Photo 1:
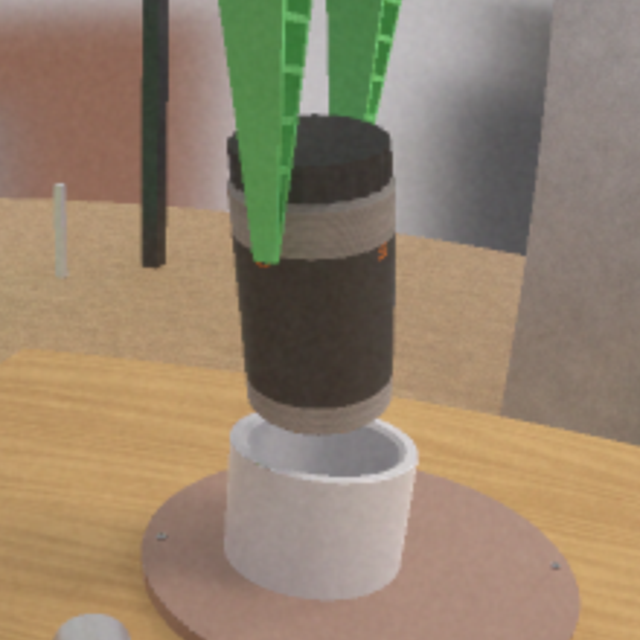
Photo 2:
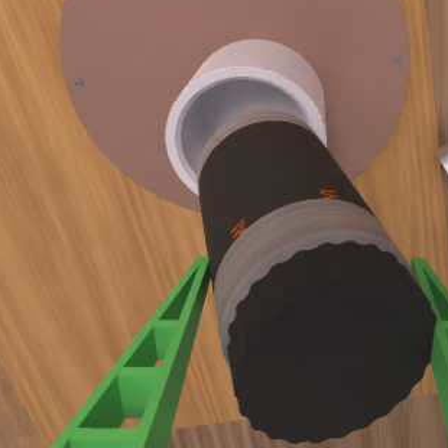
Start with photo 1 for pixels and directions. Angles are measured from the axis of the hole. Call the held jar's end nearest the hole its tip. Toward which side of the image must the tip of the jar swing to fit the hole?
Left
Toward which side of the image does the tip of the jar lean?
Right
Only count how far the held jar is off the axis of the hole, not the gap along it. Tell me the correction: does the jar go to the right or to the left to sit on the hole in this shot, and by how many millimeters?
To the right, 3.4 millimeters
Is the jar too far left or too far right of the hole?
left
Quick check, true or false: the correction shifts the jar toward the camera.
False
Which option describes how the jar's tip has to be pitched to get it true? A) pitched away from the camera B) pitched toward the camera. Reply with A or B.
B
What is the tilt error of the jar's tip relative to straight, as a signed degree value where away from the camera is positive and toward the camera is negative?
+16°
